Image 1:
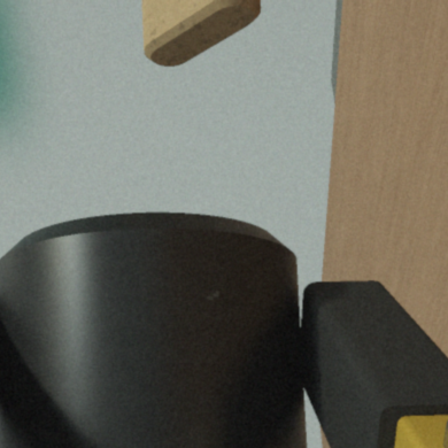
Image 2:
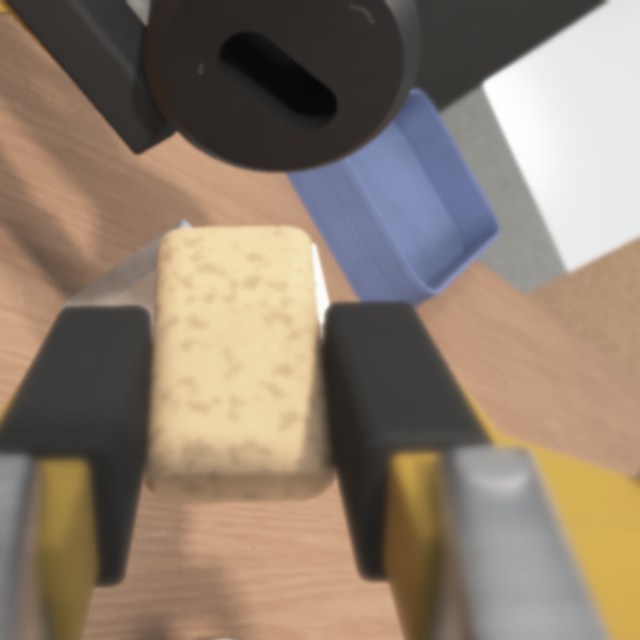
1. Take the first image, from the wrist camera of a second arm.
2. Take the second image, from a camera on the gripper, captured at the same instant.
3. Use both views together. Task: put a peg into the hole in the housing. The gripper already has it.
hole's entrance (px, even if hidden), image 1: [157, 252]
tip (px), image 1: [200, 38]
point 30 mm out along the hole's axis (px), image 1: [150, 28]
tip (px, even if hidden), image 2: [235, 244]
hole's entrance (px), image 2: [279, 83]
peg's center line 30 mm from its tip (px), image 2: [239, 459]
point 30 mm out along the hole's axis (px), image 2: [284, 238]
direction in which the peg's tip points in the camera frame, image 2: [-0.02, -0.80, 0.60]
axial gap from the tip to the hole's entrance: 27.4 mm
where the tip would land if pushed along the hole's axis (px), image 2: [237, 106]
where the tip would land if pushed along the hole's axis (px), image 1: [208, 246]

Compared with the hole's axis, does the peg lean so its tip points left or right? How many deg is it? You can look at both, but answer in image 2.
left, 1°

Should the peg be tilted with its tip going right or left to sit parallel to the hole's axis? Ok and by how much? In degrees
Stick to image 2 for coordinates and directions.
right, 1°

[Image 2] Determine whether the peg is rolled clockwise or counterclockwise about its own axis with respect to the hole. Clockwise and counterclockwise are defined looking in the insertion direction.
counterclockwise

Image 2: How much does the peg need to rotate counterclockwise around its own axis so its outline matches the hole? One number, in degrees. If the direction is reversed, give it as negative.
-41

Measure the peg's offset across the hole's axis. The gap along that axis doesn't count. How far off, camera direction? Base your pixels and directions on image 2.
3.4 mm too far from the camera.

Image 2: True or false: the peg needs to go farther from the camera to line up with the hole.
False
